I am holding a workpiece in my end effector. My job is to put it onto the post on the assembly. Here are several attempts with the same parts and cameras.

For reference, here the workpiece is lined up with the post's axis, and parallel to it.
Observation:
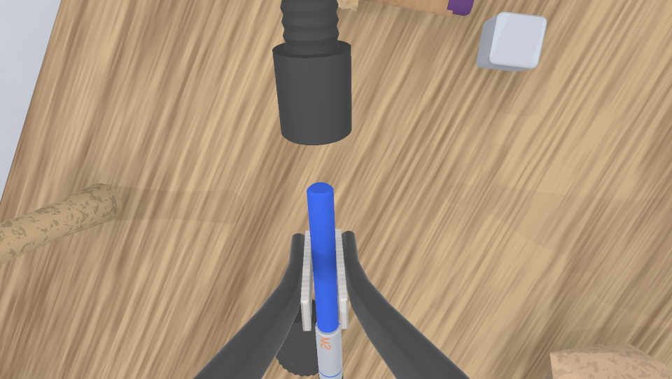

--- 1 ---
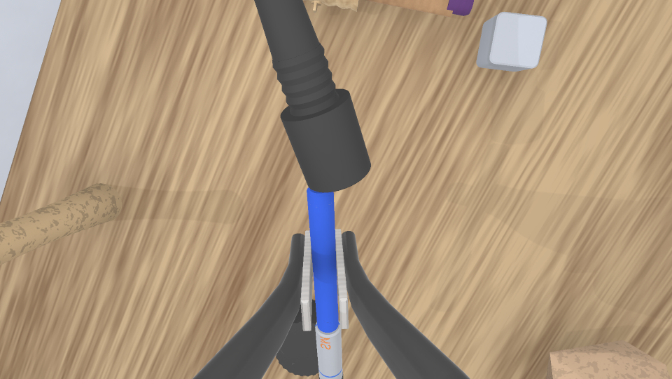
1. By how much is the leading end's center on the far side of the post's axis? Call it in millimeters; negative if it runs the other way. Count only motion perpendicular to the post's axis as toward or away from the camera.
-0.6
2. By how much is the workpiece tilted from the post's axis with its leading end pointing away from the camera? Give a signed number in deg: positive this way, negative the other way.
-2
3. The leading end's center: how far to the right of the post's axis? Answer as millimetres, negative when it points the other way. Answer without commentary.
5.3

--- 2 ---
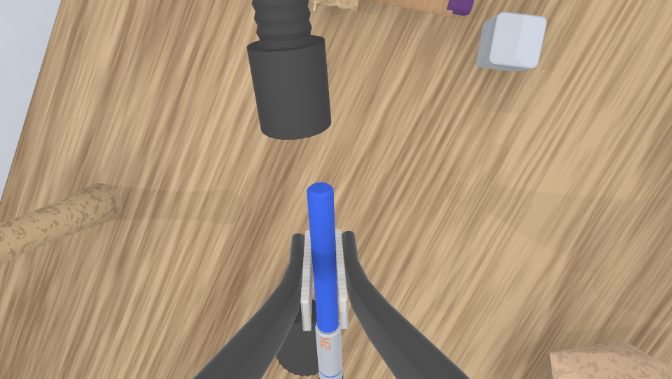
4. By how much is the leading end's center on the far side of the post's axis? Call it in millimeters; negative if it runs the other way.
1.3
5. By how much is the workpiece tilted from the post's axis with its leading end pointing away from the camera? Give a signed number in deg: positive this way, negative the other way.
-2
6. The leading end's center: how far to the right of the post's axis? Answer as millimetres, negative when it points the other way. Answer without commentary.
-5.1

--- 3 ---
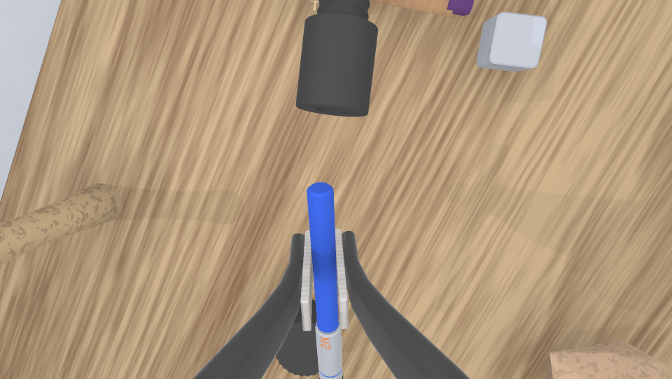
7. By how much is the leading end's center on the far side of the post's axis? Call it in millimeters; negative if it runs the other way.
-0.5
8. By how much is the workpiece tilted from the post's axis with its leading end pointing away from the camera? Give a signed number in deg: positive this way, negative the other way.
-29
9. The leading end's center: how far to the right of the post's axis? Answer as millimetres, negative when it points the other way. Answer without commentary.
4.0

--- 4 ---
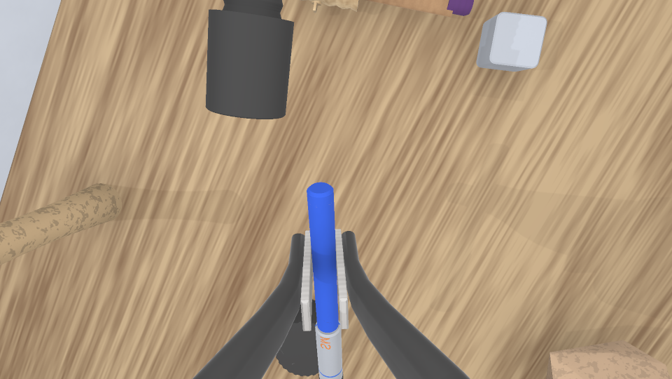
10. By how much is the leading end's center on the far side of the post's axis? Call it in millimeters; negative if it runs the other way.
-4.8
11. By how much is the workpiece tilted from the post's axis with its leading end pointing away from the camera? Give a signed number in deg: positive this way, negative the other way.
-12
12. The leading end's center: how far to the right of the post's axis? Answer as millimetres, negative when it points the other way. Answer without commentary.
-16.3

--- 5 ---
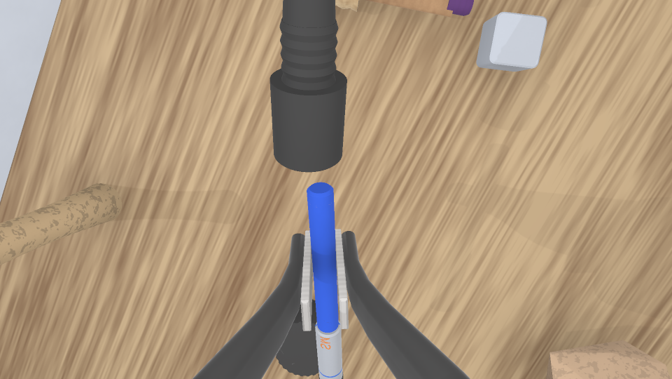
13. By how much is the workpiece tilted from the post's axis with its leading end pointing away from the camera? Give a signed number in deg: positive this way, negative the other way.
6
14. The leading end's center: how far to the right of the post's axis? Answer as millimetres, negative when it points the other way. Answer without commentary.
-2.5

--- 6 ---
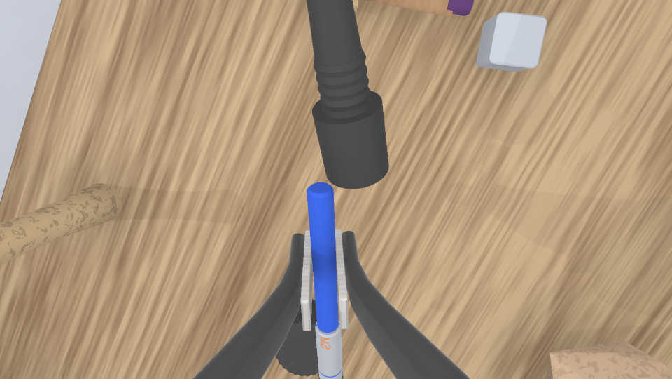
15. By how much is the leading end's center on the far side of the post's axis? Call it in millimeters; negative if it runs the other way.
5.4
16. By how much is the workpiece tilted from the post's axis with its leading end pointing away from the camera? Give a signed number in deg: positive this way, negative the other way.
7
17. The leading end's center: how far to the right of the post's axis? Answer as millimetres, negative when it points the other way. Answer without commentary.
10.6

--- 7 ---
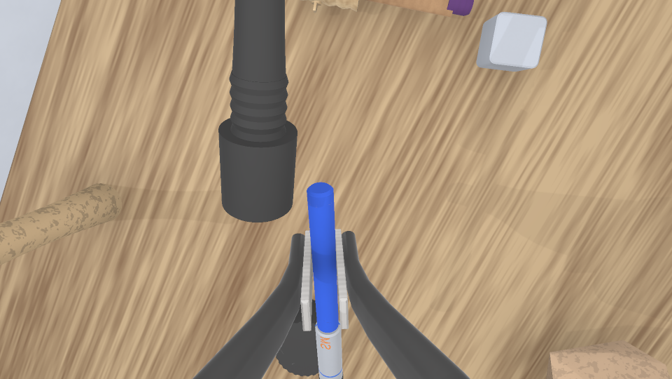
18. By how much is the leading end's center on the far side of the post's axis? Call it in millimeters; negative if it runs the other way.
-6.2
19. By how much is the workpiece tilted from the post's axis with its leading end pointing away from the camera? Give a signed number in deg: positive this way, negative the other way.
2
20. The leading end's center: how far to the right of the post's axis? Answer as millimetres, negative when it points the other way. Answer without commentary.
-16.8
